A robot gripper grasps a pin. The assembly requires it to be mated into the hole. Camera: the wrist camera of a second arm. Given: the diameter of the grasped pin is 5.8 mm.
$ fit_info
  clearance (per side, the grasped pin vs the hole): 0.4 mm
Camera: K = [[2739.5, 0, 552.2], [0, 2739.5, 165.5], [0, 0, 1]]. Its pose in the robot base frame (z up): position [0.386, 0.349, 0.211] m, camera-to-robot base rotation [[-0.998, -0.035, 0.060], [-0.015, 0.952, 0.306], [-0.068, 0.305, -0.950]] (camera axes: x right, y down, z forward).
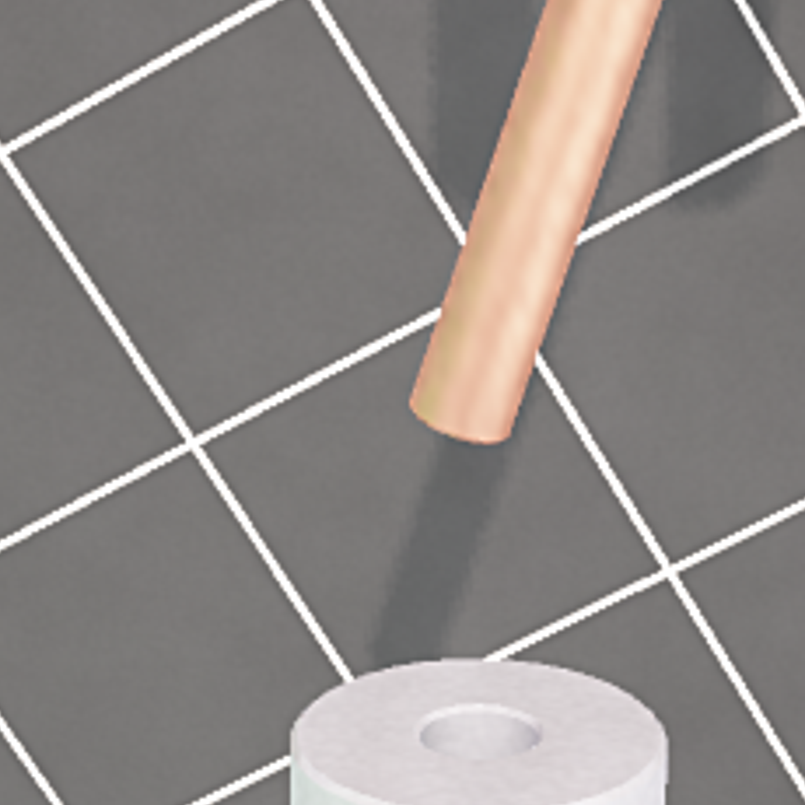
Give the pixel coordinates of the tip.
(457, 422)
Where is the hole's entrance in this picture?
(478, 731)
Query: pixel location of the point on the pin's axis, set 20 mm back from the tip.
(574, 87)
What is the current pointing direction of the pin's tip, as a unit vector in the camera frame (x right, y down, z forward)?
[-0.32, 0.92, 0.21]
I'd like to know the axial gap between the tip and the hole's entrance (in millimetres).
16.8 mm
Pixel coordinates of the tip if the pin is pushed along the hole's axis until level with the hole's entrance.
(453, 704)
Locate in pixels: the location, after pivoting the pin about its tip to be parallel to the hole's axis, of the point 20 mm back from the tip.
(462, 68)
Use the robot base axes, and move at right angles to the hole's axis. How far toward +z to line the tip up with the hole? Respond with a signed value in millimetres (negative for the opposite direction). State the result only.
3.3
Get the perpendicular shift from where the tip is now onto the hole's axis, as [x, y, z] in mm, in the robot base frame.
[-1.7, -0.3, 3.3]
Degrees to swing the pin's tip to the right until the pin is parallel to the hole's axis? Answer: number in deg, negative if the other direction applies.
18
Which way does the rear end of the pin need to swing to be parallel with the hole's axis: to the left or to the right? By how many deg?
left, 18°
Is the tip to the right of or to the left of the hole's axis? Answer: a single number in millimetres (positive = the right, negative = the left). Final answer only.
-1.4
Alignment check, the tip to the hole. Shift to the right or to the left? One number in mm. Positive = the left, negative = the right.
-1.4
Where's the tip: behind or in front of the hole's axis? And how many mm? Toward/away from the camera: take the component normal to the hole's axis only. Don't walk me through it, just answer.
behind, 3.5 mm
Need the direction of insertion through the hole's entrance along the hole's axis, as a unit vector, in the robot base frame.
[0.00, 1.00, 0.09]
